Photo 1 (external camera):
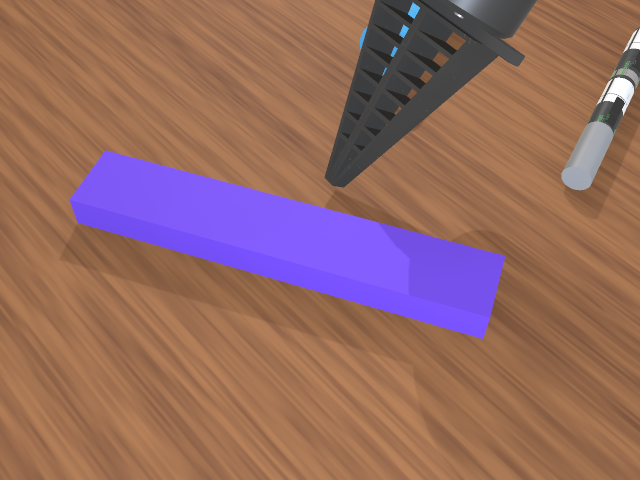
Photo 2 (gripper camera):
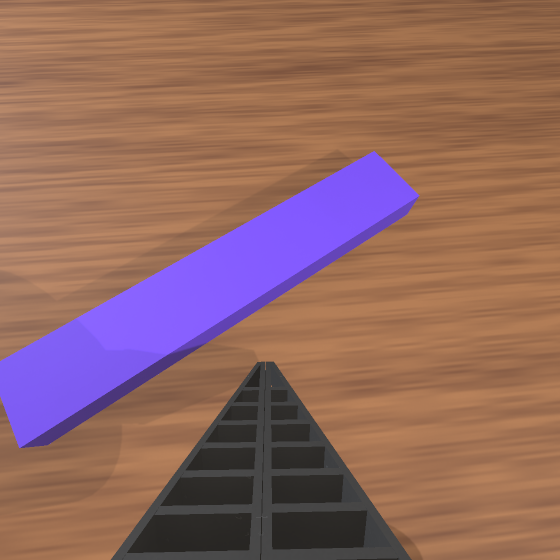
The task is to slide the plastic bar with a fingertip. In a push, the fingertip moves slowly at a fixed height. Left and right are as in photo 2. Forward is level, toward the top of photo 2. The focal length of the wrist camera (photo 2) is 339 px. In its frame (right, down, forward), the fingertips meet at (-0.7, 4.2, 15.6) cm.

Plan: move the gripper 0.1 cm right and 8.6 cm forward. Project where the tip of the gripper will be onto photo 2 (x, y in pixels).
(270, 213)

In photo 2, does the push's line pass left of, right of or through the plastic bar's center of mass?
Right of it

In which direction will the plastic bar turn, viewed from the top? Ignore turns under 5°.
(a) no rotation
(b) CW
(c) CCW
c

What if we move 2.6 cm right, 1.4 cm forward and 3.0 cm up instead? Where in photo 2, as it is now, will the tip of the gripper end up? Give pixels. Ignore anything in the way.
(330, 323)

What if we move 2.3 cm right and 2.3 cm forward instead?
(313, 322)
